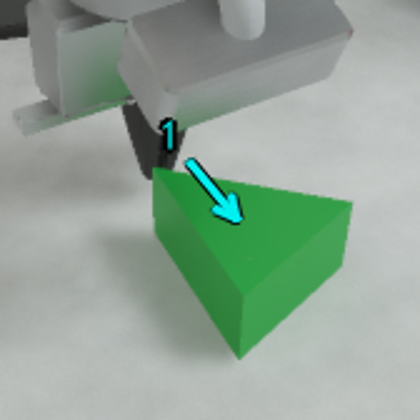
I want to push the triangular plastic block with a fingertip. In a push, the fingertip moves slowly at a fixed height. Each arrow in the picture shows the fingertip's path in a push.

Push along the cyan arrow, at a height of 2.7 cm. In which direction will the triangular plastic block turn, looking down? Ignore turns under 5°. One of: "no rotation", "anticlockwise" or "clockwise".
anticlockwise
